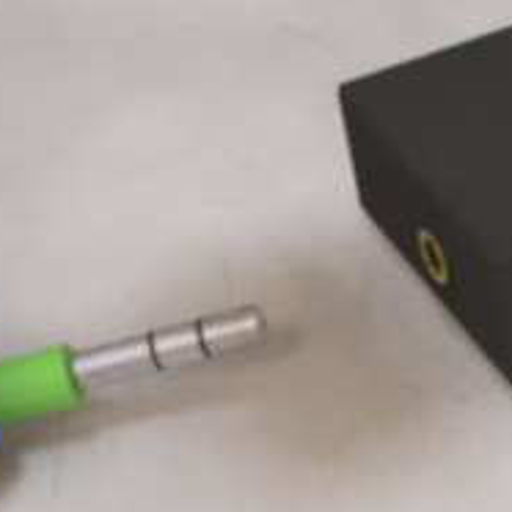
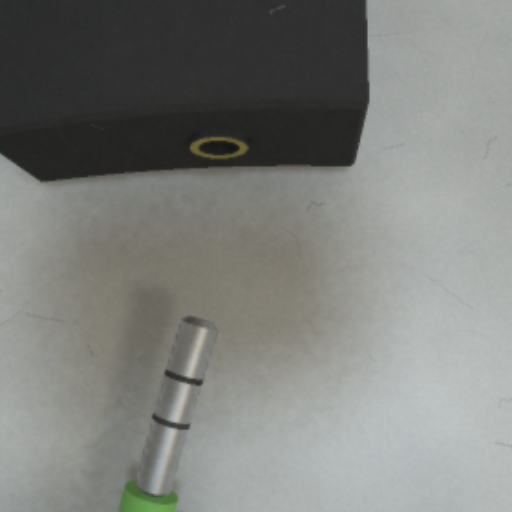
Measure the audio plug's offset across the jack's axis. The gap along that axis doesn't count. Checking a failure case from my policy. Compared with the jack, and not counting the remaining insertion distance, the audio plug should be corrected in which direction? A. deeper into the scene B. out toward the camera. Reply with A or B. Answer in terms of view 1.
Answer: B
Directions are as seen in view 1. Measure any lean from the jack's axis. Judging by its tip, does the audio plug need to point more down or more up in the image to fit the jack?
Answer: up
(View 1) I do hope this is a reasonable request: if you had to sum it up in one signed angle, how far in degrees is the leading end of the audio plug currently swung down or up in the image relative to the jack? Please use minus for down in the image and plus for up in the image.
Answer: -7°
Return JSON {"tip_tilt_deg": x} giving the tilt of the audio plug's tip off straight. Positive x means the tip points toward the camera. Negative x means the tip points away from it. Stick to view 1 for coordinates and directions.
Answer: {"tip_tilt_deg": 18}
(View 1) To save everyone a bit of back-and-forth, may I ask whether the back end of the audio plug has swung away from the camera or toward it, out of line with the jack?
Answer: Away
